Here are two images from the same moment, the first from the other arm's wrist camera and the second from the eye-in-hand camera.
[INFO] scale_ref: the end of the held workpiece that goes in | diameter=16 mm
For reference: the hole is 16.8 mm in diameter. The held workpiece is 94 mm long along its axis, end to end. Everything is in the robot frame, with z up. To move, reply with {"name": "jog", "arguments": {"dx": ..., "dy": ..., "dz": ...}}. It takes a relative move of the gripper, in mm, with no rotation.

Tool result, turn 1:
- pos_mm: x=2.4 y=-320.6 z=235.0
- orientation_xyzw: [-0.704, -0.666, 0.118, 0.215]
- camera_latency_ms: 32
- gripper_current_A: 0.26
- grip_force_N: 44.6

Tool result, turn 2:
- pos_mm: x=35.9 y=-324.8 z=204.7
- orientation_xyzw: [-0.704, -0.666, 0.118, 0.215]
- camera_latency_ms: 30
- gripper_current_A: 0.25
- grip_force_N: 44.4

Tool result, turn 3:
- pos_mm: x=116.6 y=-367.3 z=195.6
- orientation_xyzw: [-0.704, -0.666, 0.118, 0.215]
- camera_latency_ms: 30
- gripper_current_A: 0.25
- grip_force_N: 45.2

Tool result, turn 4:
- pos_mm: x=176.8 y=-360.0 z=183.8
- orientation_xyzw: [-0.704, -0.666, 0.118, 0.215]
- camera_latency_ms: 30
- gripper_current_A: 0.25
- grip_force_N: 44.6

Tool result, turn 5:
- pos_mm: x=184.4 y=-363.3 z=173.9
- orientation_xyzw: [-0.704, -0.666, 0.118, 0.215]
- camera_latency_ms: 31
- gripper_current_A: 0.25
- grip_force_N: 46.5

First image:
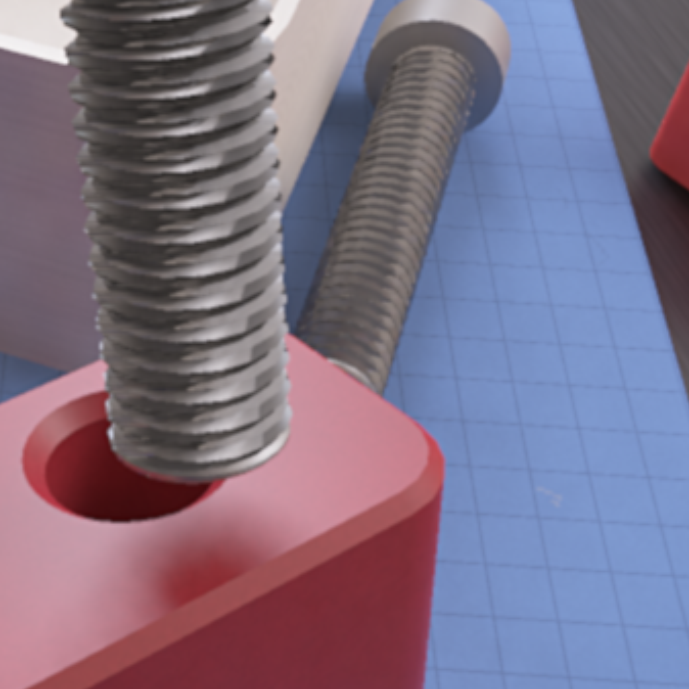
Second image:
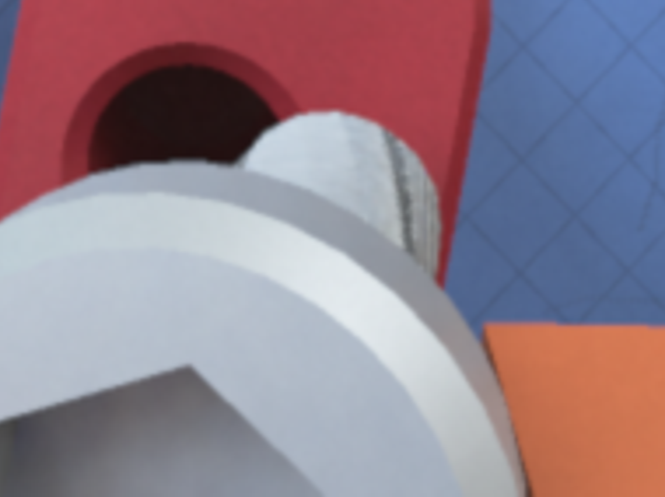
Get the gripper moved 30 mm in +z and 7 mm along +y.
{"name": "jog", "arguments": {"dx": 0.0, "dy": 7.0, "dz": 30.0}}

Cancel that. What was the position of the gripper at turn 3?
x=116.6 y=-367.3 z=195.6

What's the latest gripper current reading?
0.25 A
